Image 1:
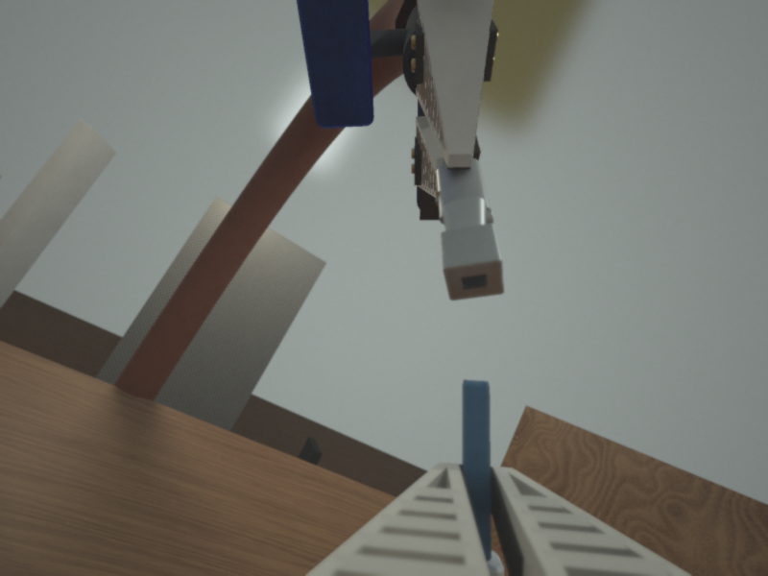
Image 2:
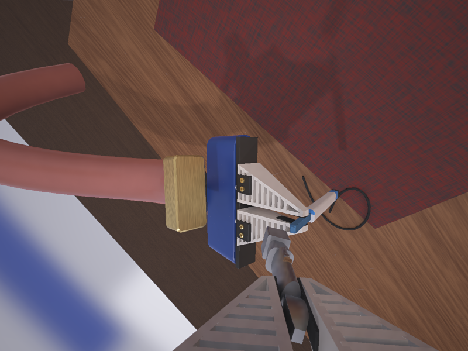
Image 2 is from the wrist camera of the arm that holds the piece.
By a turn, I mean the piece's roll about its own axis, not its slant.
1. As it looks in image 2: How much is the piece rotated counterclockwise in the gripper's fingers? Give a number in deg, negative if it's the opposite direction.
-13
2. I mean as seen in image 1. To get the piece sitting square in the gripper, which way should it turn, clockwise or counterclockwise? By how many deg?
Clockwise, 13 degrees
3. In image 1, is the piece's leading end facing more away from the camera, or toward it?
Toward
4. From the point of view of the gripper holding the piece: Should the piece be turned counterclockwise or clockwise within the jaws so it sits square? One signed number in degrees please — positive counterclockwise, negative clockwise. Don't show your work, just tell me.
13
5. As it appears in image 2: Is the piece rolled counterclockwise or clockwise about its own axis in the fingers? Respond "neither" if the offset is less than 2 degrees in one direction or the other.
Clockwise
